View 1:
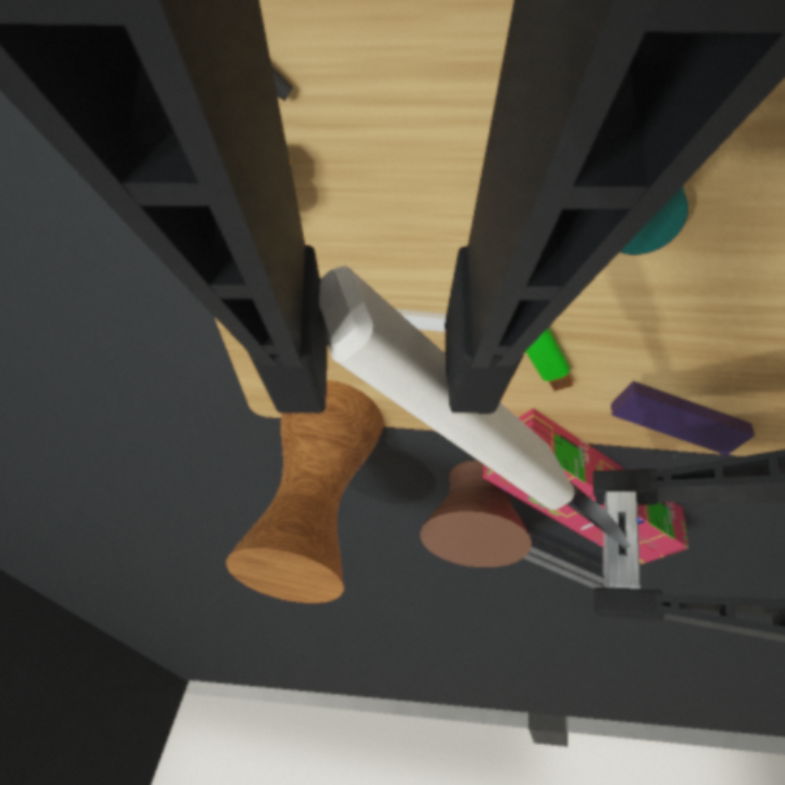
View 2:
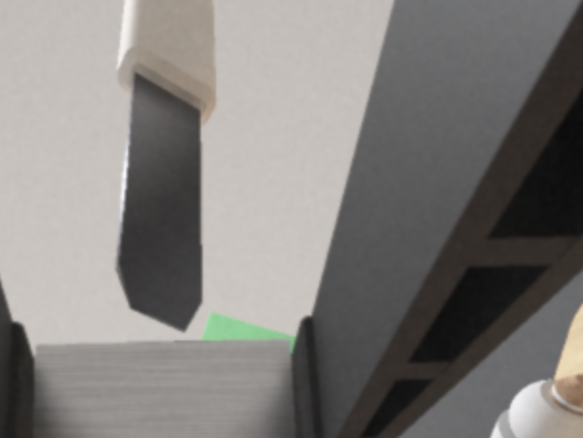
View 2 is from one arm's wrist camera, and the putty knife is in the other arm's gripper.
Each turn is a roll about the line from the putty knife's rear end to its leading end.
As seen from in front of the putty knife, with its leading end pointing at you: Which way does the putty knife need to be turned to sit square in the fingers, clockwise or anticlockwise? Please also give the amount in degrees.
anticlockwise, 19.9°
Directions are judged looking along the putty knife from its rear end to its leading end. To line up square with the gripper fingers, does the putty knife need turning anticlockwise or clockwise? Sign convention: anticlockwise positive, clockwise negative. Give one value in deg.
-19.9
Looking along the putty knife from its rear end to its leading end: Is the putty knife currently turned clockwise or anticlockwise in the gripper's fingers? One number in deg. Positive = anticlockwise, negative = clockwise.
+19.9
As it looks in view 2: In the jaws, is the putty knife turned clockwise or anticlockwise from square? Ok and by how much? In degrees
clockwise, 19.9°
